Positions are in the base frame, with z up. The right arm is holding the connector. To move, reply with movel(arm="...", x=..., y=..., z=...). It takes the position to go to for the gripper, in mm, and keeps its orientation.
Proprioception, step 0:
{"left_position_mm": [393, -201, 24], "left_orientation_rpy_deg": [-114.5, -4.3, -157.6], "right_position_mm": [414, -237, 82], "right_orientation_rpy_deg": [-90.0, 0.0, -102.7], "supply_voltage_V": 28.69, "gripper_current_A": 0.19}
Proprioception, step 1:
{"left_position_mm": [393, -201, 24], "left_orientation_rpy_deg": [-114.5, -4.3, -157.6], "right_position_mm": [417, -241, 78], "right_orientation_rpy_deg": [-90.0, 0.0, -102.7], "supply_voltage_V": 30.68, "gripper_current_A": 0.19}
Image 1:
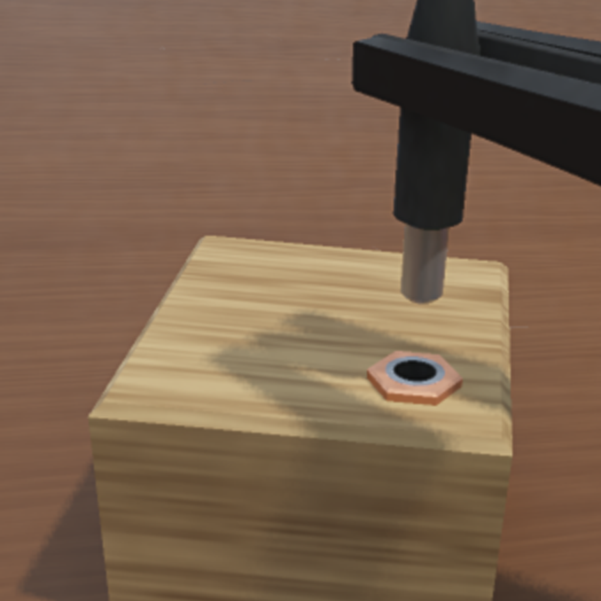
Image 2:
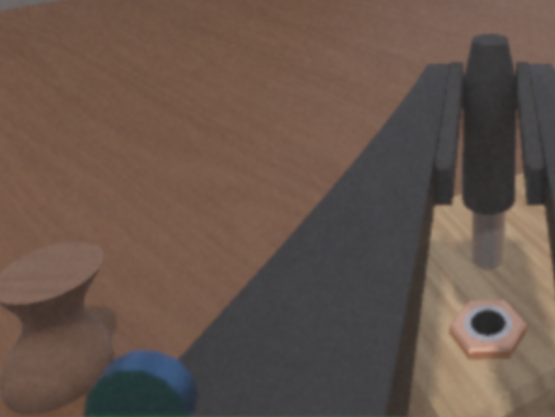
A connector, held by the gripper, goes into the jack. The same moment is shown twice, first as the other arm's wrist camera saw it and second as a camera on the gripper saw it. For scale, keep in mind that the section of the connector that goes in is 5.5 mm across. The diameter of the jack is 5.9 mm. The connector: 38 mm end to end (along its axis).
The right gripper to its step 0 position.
movel(arm="right", x=414, y=-237, z=82)
